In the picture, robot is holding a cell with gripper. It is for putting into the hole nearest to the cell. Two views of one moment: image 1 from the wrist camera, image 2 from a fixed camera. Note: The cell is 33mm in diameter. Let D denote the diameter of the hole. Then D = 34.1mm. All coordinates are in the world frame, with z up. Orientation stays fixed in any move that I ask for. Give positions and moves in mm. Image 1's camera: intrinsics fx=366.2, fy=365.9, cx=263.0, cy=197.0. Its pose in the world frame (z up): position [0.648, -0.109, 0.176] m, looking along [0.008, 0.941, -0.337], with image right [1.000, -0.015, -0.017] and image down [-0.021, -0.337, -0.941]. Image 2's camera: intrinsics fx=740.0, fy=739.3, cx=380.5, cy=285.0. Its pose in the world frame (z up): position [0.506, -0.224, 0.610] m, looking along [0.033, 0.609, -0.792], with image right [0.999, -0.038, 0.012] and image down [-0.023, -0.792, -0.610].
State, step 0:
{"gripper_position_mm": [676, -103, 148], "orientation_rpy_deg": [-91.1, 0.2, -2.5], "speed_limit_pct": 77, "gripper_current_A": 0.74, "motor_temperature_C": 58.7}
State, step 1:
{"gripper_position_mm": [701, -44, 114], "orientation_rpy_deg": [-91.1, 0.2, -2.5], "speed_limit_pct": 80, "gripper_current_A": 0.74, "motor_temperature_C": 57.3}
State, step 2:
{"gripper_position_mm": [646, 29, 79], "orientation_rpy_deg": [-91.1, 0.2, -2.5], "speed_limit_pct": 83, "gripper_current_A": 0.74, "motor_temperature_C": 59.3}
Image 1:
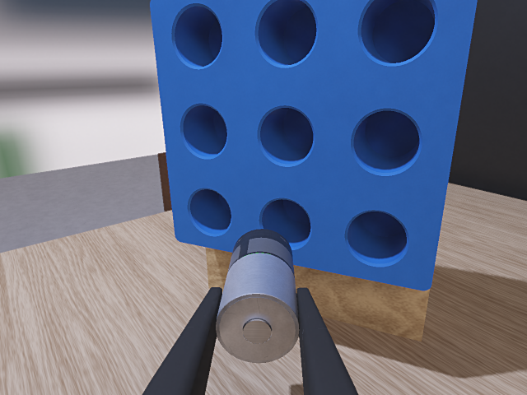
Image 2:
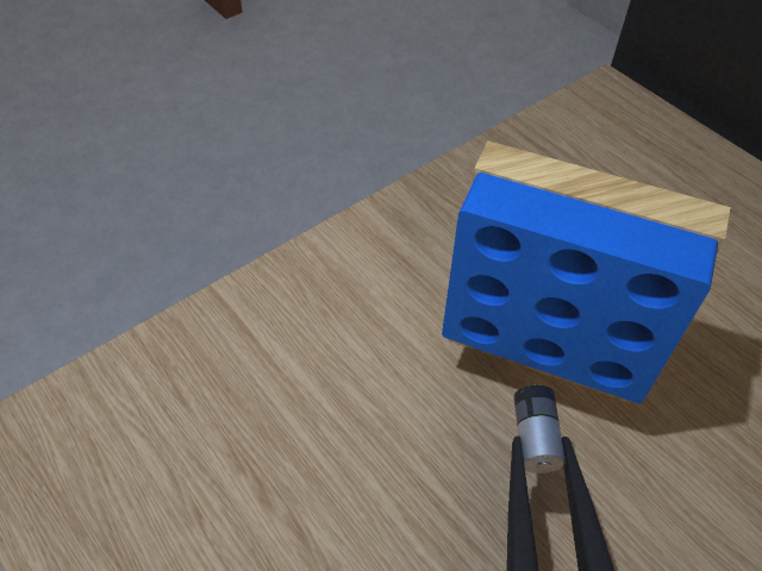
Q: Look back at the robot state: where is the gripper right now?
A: [646, 29, 79]
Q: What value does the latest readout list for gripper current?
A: 0.74 A
